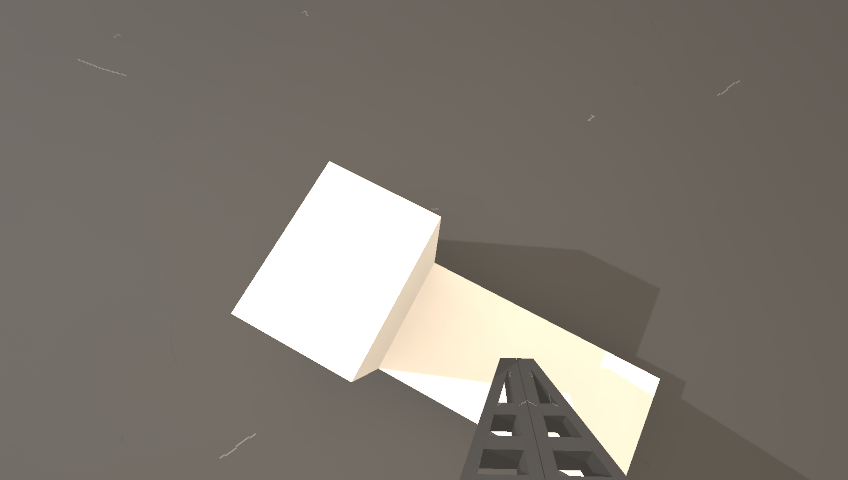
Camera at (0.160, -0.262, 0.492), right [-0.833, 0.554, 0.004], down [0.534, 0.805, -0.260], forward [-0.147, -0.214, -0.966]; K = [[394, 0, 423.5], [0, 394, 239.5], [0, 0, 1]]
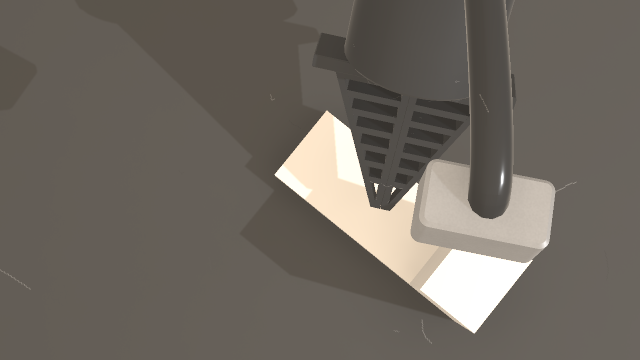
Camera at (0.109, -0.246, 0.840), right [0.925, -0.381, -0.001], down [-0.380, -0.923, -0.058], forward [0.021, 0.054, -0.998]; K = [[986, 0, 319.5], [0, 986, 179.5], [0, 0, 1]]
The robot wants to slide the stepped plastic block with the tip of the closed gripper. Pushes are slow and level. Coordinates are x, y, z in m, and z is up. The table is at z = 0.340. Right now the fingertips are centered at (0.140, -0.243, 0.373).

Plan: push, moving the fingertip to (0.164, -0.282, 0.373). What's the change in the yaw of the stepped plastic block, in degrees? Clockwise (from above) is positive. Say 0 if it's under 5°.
0
